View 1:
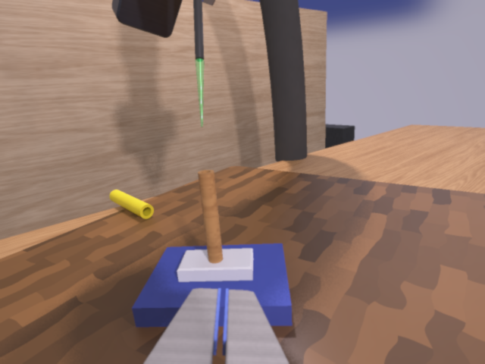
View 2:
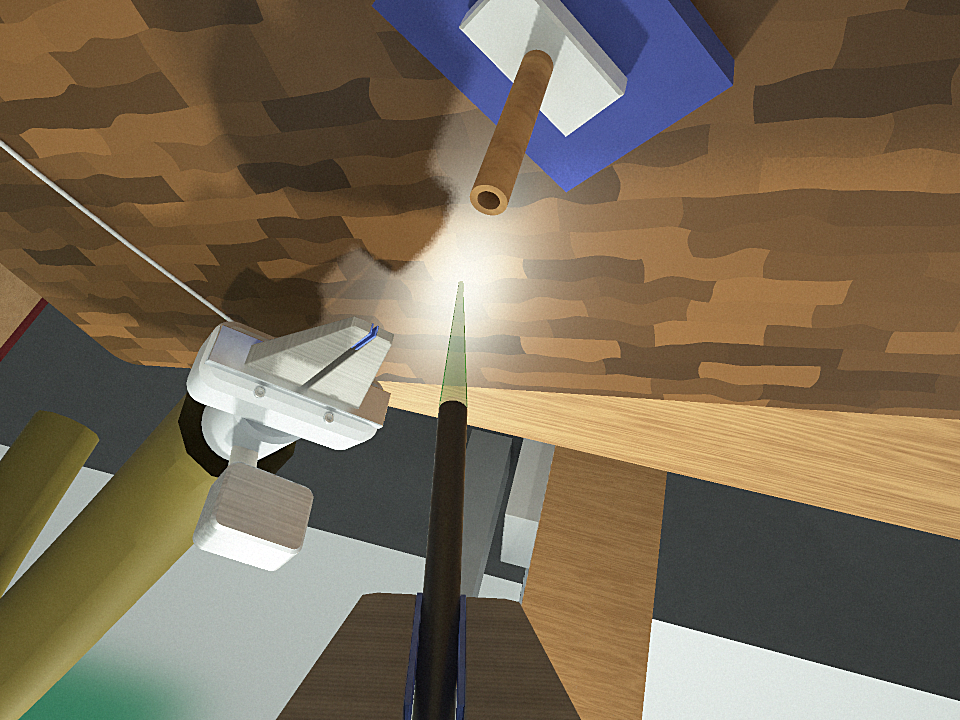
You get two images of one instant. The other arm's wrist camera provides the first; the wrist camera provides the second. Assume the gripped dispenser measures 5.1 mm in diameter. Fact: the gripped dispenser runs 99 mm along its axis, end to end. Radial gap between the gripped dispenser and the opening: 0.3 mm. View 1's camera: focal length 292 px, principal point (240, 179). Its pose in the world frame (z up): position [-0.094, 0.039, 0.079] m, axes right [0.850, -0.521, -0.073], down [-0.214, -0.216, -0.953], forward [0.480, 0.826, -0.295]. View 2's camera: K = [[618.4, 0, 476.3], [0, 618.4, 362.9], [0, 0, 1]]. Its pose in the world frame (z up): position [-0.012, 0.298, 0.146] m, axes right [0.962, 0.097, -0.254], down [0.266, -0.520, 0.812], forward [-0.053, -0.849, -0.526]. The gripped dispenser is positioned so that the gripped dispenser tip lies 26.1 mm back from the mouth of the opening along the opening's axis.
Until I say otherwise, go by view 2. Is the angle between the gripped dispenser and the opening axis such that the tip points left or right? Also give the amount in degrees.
9° left

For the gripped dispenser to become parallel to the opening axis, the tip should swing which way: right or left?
right

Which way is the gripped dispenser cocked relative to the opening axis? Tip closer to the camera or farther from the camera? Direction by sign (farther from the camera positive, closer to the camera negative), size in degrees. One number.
18

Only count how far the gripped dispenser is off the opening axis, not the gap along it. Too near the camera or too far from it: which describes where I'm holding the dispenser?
Too far from it.
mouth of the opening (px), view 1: (205, 171)
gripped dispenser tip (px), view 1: (201, 126)
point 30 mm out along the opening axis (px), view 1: (200, 119)
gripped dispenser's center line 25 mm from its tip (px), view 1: (200, 82)
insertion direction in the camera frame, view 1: [0.07, 0.95, 0.30]
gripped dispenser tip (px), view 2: (460, 282)
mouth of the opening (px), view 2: (488, 200)
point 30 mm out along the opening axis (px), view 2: (454, 293)
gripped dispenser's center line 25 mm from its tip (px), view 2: (456, 358)
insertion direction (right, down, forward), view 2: [0.25, -0.81, 0.53]
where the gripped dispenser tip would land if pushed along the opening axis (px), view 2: (489, 202)
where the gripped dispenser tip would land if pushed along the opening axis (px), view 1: (206, 171)

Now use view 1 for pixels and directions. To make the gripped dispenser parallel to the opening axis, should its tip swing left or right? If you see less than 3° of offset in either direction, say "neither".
right

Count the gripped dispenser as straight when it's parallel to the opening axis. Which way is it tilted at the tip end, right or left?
left

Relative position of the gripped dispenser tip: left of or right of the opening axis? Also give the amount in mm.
1 mm right

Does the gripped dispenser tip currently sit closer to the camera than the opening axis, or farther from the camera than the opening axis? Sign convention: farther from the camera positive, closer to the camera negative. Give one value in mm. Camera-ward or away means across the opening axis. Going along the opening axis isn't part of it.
0
